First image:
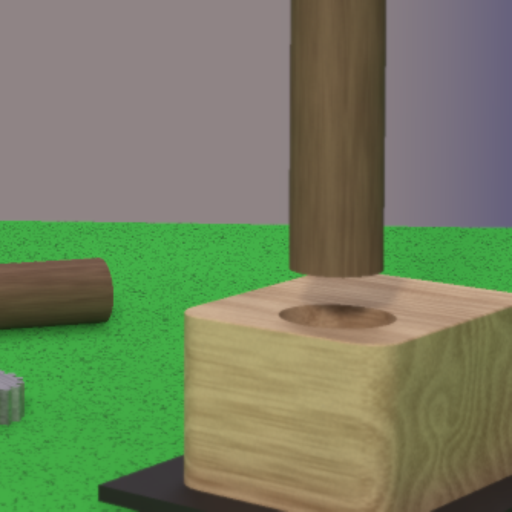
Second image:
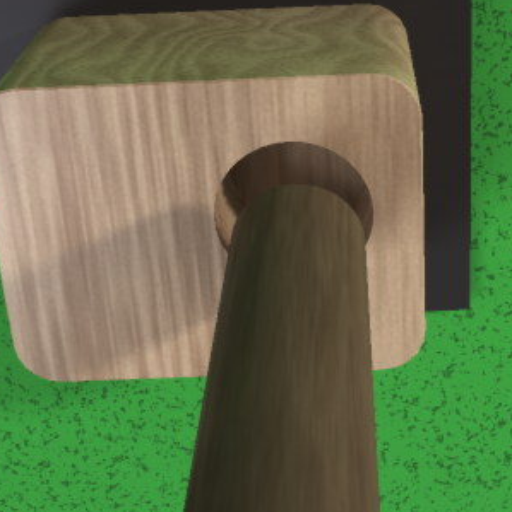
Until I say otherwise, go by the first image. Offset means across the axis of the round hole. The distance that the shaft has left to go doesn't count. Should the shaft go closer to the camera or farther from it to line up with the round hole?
Farther
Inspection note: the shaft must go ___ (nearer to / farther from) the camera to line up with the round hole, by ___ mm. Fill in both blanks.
Farther from, 1.0 mm
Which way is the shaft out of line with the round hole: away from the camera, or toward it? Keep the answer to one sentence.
It is out of line toward the camera.
